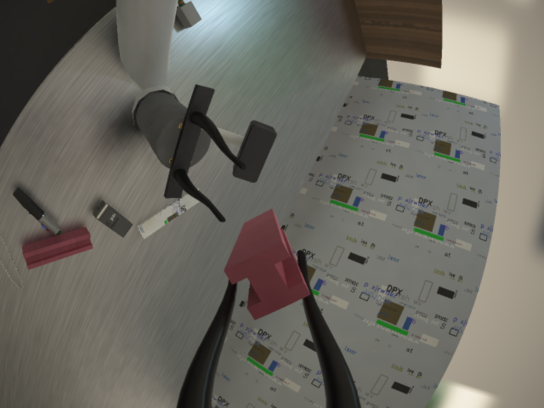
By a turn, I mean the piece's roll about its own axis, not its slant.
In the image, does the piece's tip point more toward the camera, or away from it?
away
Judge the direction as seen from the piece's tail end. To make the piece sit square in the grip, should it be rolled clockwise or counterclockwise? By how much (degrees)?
clockwise, 27°
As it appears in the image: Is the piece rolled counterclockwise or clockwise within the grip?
counterclockwise
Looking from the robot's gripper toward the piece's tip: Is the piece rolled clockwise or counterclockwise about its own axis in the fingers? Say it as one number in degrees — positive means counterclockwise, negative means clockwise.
27
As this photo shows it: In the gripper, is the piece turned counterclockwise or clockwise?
counterclockwise
